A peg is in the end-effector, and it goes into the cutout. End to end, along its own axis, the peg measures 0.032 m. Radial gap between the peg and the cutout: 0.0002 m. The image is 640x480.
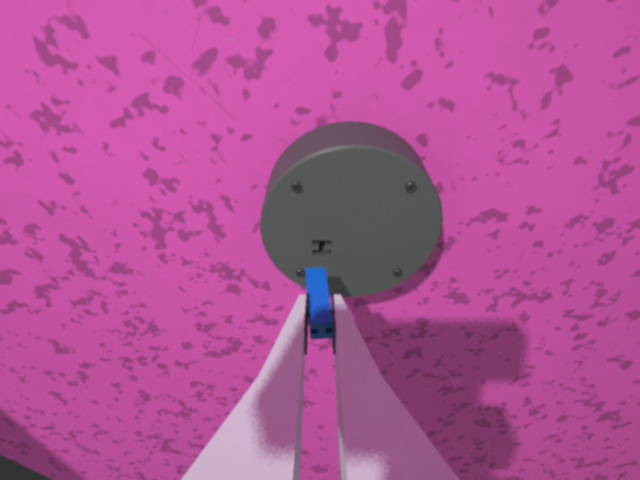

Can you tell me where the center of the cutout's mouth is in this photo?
(321, 248)
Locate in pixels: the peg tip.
(315, 275)
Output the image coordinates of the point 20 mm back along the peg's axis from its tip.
(319, 307)
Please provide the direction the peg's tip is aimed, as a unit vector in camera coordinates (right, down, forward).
[-0.08, -0.56, 0.83]
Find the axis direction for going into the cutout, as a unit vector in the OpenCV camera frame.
[0.00, -0.59, 0.81]
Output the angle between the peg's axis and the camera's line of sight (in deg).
39
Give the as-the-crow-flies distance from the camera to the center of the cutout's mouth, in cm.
17.8 cm
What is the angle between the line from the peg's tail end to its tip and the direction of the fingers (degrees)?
8
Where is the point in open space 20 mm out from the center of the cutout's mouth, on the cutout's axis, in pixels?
(321, 276)
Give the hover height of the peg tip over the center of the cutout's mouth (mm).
16.7
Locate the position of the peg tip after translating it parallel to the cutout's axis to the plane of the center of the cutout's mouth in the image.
(315, 251)
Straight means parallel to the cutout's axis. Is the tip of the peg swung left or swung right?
It's swung left.
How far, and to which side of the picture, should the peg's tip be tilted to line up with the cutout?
5° to the right
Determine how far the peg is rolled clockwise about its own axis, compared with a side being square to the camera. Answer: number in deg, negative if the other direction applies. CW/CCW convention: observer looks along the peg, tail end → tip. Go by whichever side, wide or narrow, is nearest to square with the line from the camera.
4
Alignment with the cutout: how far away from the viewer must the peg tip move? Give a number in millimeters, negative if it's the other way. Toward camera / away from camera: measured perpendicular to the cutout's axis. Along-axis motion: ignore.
-2.2
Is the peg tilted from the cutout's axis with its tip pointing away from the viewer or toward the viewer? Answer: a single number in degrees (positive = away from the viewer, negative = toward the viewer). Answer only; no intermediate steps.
2
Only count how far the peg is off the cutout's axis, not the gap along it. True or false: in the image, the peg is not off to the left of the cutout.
False
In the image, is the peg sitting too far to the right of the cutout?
No
